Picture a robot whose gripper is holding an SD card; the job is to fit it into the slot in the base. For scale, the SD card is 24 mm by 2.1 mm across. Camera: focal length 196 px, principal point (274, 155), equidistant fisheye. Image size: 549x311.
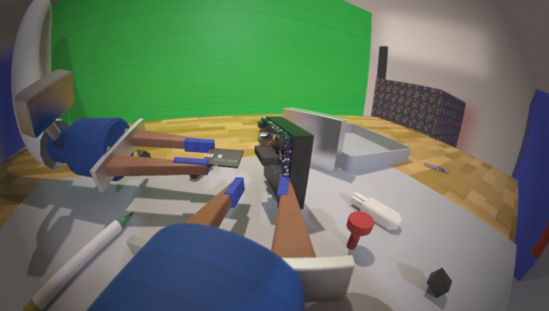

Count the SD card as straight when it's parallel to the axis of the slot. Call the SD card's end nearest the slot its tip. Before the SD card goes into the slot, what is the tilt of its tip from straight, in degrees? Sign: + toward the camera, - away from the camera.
+20°

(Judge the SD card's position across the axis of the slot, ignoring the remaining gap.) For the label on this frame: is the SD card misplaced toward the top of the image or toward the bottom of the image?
Bottom

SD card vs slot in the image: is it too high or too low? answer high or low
low

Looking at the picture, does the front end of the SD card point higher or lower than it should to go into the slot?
lower
